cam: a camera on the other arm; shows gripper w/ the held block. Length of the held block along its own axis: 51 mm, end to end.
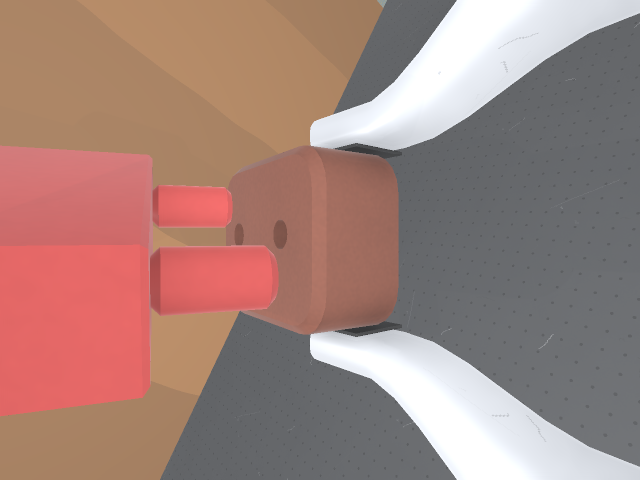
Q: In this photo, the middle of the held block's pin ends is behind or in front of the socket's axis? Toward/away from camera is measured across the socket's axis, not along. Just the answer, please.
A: in front

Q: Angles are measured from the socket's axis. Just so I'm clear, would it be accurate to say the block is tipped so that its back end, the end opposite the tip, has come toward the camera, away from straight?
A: No

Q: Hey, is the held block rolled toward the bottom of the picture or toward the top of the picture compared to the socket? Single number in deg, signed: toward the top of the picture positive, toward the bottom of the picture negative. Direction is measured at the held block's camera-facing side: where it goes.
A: -19

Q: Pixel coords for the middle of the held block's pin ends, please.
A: (246, 234)

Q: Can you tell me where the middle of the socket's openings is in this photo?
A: (257, 234)

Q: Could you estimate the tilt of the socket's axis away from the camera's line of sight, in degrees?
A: 65°

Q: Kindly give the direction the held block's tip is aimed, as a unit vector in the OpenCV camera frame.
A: [0.93, -0.01, 0.36]

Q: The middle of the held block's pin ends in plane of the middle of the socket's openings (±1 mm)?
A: no

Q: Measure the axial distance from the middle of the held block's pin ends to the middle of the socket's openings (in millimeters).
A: 21 mm

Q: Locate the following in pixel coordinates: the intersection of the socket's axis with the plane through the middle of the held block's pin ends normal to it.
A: (150, 234)

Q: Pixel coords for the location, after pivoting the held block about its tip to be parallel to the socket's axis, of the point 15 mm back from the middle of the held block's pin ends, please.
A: (57, 233)

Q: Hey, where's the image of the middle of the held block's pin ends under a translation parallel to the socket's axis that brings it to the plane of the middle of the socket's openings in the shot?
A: (407, 235)
